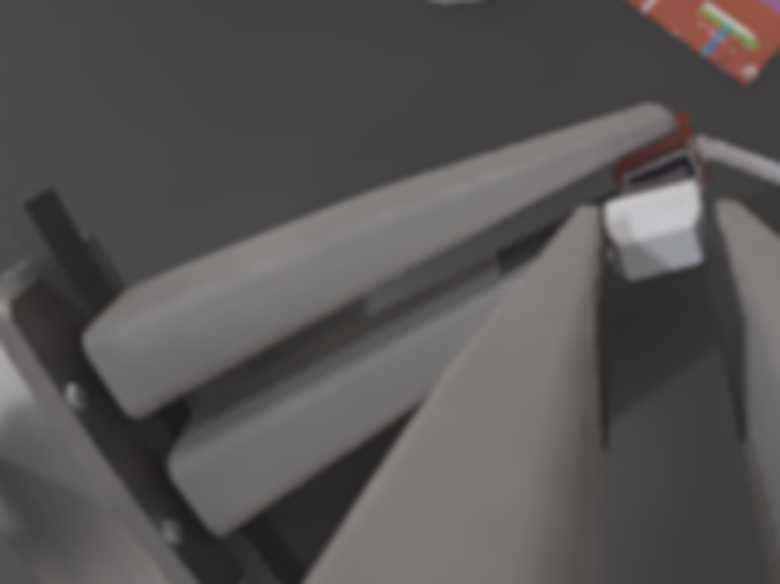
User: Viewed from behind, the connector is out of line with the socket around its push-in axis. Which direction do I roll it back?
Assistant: Counterclockwise
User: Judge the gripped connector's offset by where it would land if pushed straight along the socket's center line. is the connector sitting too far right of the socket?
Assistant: no
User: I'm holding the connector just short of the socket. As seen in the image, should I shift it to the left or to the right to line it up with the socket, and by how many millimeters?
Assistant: To the right, 1.8 mm
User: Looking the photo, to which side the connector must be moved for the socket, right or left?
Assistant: Right
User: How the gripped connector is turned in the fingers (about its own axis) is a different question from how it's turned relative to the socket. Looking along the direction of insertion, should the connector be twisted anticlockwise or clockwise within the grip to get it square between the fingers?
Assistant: clockwise
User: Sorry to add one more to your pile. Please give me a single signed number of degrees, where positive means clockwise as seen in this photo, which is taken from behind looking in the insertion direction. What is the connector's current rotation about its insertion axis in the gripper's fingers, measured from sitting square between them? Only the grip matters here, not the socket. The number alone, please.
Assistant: -13
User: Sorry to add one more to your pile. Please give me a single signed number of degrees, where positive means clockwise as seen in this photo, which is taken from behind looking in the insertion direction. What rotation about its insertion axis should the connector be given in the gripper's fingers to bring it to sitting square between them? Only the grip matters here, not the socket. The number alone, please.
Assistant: 13
